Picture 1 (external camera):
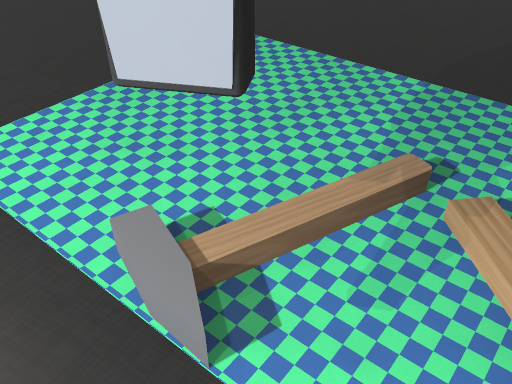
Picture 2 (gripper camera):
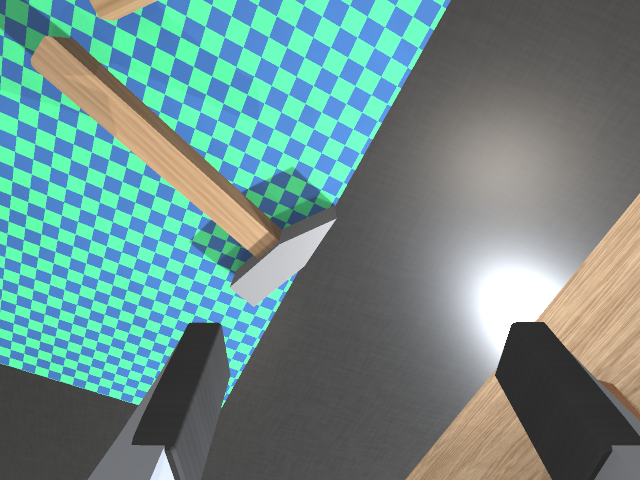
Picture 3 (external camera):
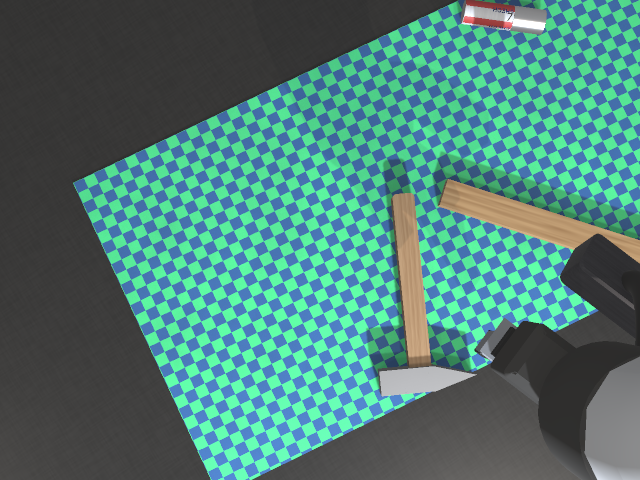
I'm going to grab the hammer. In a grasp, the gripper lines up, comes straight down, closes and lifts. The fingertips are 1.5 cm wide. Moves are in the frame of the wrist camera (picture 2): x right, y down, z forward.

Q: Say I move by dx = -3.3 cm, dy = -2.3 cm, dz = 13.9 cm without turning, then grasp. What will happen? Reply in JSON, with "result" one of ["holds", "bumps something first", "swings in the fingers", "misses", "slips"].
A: {"result": "holds"}

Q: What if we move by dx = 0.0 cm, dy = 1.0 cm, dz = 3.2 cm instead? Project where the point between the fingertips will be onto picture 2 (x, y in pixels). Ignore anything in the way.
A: (351, 350)

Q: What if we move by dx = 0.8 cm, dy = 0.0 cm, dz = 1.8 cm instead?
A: (384, 330)

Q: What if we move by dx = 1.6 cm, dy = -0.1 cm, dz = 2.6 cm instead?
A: (404, 321)
